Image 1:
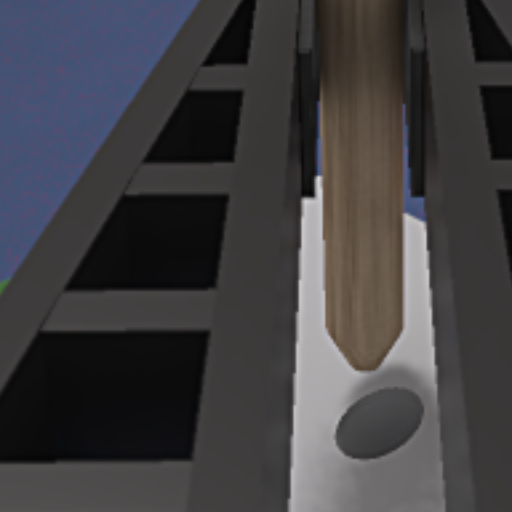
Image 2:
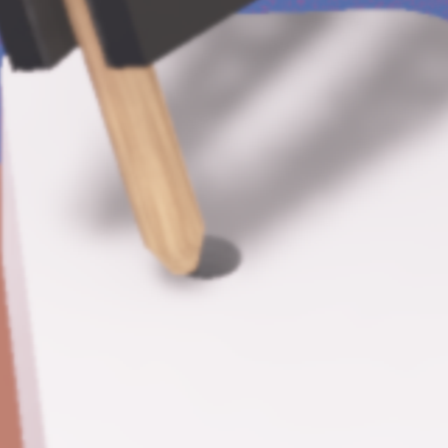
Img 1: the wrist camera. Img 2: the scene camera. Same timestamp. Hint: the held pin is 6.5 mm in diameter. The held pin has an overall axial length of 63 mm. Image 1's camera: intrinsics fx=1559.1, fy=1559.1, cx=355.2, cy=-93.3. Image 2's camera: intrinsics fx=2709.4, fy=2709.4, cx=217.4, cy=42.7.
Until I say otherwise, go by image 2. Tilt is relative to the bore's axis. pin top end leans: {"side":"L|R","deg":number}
{"side":"L","deg":18.3}
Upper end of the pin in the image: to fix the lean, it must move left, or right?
right
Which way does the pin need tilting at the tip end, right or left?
Left
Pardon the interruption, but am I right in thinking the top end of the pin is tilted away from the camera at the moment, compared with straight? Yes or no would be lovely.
Yes
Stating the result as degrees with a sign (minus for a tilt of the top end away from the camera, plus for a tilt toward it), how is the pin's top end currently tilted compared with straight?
-10.0°
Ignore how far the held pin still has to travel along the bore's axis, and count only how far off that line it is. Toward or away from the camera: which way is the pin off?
Toward the camera
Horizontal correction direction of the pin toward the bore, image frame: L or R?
R
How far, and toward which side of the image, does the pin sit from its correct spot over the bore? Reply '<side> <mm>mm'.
left 2.1mm
